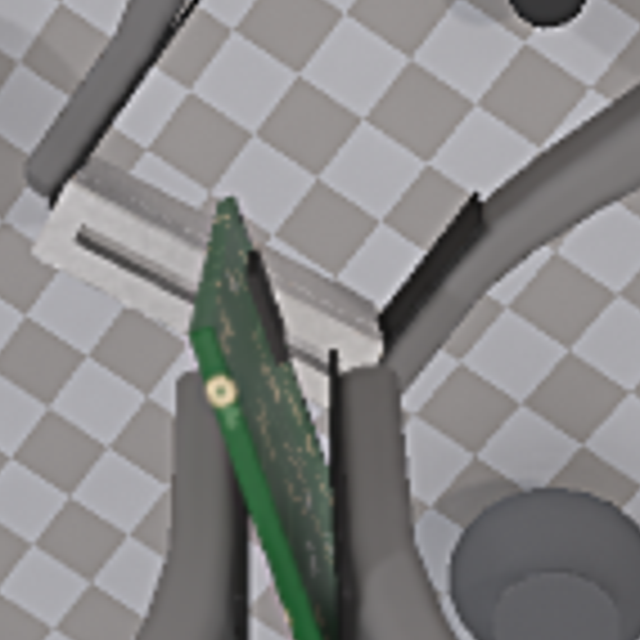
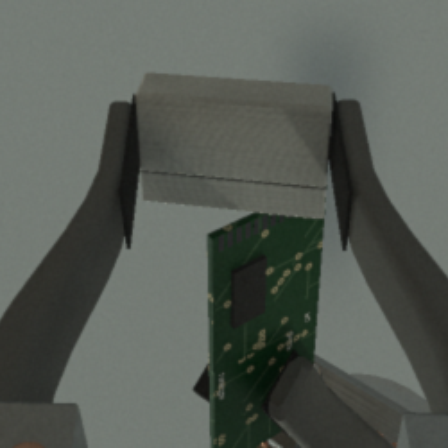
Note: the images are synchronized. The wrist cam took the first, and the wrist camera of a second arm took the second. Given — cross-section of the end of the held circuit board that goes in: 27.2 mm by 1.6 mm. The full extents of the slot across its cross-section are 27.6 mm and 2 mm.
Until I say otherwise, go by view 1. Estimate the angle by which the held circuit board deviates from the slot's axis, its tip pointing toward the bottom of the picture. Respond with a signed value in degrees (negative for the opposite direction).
0
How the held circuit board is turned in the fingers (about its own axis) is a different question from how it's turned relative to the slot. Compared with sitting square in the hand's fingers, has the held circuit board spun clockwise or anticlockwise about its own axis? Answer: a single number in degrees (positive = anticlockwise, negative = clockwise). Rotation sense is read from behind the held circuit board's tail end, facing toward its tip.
17
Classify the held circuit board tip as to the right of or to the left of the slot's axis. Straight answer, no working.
right
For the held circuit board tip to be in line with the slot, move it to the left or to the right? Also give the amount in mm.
6 mm left
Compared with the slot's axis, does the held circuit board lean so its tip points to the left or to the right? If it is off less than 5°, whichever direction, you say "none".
none
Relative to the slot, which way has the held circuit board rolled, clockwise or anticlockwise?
clockwise
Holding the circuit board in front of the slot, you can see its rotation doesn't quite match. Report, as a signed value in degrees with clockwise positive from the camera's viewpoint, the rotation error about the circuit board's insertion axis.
+43 degrees
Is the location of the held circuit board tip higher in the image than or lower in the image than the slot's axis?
lower
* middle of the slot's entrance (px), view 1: (207, 301)
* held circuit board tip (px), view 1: (273, 333)
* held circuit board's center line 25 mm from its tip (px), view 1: (273, 390)
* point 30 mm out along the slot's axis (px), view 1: (192, 368)
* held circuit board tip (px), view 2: (269, 207)
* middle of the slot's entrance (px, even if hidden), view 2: (233, 196)
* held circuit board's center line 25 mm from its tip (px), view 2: (266, 305)
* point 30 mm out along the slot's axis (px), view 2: (232, 311)
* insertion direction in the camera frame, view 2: [-0.04, -0.88, -0.47]
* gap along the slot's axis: 1 mm
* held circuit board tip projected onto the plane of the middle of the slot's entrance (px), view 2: (269, 202)
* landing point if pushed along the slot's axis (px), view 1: (273, 330)
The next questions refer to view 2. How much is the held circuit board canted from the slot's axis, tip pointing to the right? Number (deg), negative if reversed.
0
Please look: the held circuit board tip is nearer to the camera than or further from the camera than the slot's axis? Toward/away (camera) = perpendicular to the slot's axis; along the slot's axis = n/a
nearer
